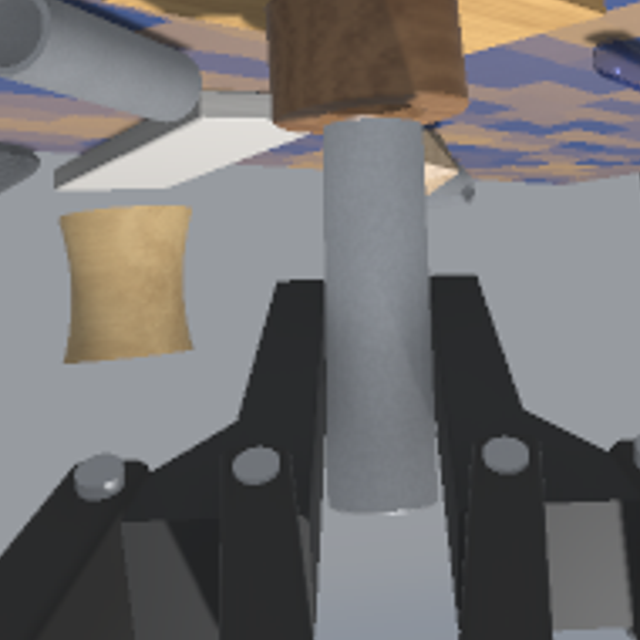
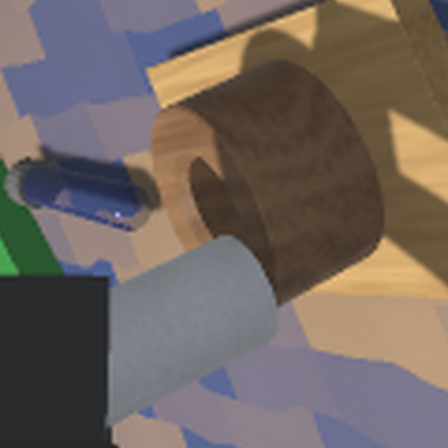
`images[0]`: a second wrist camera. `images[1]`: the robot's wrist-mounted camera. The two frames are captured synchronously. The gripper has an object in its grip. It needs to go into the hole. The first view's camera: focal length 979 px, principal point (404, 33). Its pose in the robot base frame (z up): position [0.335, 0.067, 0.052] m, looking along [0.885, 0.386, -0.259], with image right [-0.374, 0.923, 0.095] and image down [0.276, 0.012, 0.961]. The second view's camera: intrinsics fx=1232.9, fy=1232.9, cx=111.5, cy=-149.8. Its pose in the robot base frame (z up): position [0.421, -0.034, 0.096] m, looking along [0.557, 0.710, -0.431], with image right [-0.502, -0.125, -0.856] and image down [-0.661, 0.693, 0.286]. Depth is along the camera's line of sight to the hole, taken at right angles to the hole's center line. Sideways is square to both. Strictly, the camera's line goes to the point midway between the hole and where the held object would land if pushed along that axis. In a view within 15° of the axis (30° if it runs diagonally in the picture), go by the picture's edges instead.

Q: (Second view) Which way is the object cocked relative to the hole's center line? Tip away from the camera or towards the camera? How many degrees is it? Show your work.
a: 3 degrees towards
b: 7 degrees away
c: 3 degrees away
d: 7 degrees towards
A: If it were straight, the object would be seen about 67° from end-on
It's seen about 64° from end-on
Its back end leans 67 - 64 = 3° towards the camera, so its tip points away from the camera
Answer: c
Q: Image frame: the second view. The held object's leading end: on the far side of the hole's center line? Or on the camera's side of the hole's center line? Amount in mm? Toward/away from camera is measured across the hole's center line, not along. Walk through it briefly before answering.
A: The second view: tip at (244, 288), hole at (209, 210)
The first view: tip at (372, 127), hole at (371, 116)
Let g be the gap along the axis, d the offset away from the second view's camera, and s the offset downward in the second view
s ≈ 10.9 mm
In the second view it looks 0.2 mm out along the axis: 0.92 g + 0.4 d - 0.01 s = 0.2
In the first view it looks 0.1 mm across the axis (right is positive): 0.78 d + 0.63 s = 0.1
Solving: g = 4.1 mm, d = -8.7 mm
Answer: camera's side, 8.7 mm
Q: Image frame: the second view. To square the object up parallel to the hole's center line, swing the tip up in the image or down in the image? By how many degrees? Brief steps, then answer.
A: Tip at (244, 288)
20 mm back along its center line: (113, 353)
If it were straight, that would be at (112, 359)
The difference has a component of 5.2 px up in the image
At about 8.67 px/mm, that's 5.2 / 8.67 = 0.6 mm
Its back end leans asin(0.6 / 20) = 2° that way, so its tip points down in the image
Answer: up, 2 degrees
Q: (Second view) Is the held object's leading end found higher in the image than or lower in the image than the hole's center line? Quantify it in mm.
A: lower, 10.9 mm
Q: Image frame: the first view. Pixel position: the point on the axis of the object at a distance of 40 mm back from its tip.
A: (381, 429)
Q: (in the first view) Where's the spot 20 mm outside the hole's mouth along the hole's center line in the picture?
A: (382, 246)
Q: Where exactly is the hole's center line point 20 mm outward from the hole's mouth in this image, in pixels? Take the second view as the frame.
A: (85, 272)
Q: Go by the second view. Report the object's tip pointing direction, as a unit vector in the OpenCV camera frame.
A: [0.85, -0.24, 0.47]
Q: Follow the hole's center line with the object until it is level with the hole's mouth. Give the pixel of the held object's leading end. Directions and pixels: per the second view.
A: (270, 274)
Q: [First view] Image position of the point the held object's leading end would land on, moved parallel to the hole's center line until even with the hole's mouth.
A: (370, 98)
